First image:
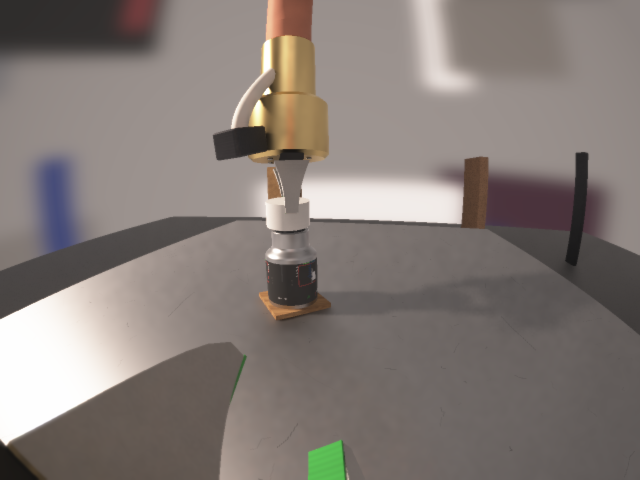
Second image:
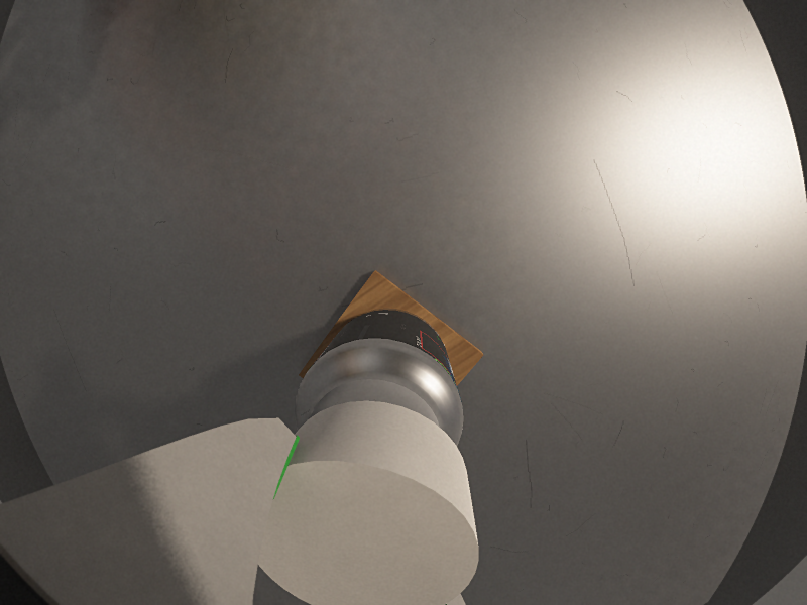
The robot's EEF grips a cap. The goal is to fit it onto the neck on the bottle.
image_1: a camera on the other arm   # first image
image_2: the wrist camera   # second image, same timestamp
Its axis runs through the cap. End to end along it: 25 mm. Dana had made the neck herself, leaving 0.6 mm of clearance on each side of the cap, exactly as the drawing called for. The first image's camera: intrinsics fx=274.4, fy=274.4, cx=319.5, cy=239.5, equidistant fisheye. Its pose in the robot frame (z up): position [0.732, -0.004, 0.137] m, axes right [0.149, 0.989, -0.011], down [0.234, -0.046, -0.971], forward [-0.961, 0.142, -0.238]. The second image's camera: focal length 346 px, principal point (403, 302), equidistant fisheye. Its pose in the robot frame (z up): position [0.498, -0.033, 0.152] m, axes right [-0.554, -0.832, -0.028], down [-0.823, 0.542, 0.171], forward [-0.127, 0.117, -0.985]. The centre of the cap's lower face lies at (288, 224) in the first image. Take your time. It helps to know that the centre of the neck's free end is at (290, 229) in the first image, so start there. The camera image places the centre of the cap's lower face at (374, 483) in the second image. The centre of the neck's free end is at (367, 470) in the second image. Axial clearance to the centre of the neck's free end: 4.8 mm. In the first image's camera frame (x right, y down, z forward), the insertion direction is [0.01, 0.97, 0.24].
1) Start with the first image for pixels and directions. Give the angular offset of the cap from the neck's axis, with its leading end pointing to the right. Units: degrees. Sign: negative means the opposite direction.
0
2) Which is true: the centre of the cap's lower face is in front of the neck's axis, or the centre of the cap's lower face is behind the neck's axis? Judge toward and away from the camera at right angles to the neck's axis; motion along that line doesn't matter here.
Behind
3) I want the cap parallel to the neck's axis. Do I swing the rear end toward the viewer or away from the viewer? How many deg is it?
5° away
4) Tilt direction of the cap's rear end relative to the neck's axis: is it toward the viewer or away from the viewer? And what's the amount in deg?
5° toward
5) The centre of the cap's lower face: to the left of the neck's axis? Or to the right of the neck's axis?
Left
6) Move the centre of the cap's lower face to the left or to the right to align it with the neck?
Right
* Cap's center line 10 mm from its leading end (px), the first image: (288, 215)
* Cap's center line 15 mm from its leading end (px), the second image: (363, 523)
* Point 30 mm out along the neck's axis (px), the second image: (349, 564)
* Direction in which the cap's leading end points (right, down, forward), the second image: [0.07, -0.10, 0.99]
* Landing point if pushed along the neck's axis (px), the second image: (376, 471)
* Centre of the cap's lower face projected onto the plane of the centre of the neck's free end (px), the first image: (288, 229)
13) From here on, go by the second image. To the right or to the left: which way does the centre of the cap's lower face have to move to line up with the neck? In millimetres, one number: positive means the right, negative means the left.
-2
